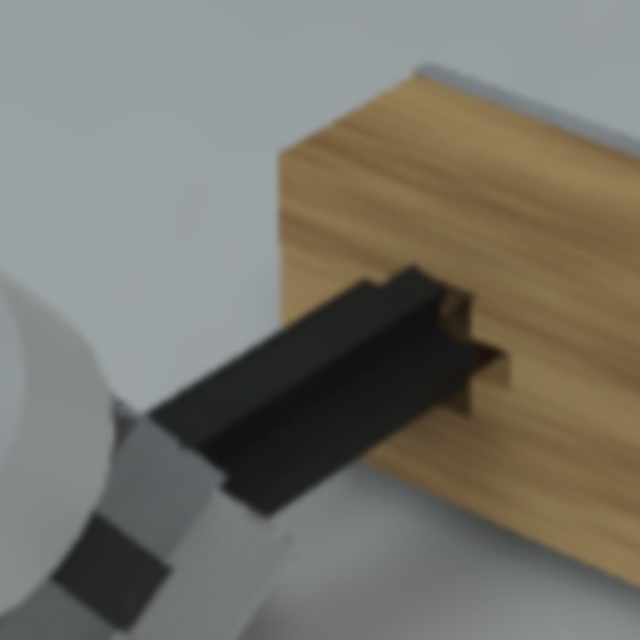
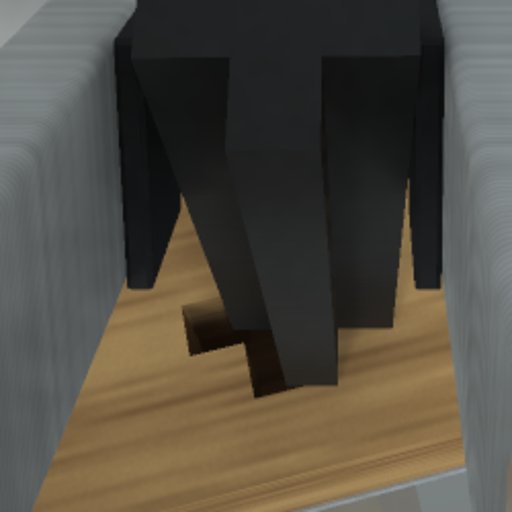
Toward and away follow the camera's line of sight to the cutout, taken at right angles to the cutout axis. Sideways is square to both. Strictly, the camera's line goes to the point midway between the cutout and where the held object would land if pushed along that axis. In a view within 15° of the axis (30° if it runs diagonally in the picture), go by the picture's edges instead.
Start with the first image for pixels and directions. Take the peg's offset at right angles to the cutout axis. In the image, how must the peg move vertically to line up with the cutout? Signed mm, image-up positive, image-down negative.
-5.7 mm

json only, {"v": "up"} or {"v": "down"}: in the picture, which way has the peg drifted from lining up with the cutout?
{"v": "up"}

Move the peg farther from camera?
No

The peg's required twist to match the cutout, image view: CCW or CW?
CCW

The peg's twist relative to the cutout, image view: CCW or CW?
CW

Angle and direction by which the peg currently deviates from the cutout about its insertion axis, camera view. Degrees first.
13° clockwise
